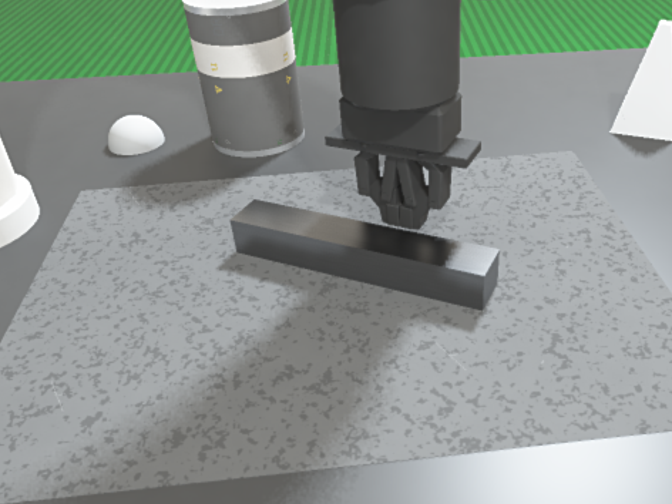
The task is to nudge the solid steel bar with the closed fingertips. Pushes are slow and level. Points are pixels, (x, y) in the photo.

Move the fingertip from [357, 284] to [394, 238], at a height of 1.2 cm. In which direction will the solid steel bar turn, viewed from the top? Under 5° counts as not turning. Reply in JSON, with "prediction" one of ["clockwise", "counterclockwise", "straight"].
{"prediction": "counterclockwise"}
